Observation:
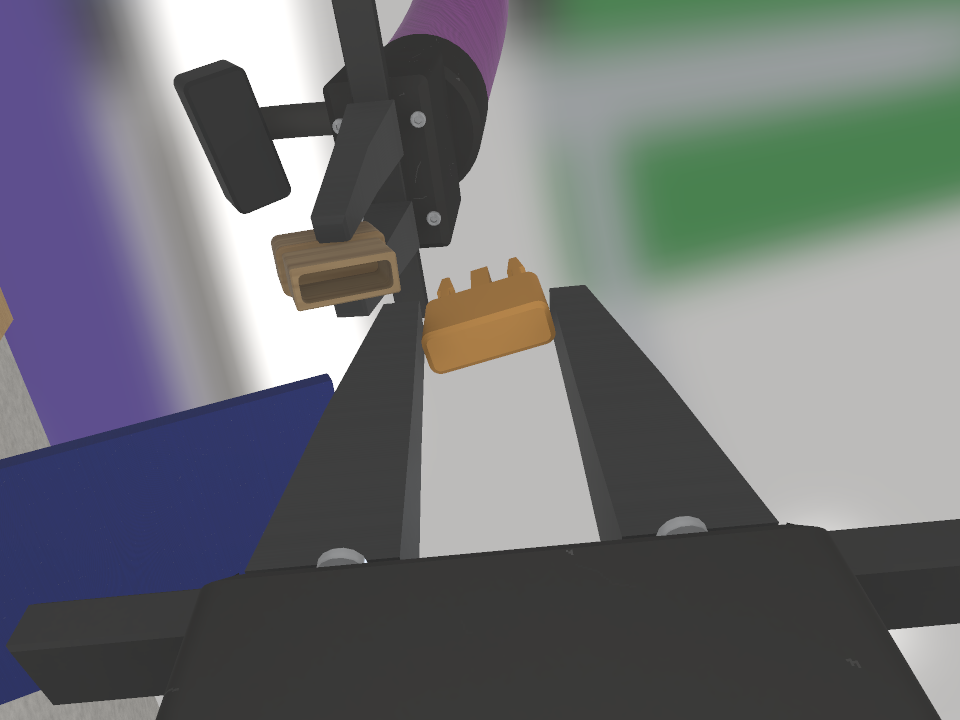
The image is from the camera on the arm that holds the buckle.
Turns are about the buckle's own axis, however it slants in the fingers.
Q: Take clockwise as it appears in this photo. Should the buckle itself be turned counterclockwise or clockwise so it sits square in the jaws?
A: Clockwise

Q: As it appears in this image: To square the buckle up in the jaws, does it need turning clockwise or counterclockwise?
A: Clockwise

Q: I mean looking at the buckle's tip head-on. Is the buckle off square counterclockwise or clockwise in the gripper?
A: Clockwise

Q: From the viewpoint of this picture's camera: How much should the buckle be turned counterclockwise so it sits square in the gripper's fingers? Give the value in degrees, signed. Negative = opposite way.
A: -12
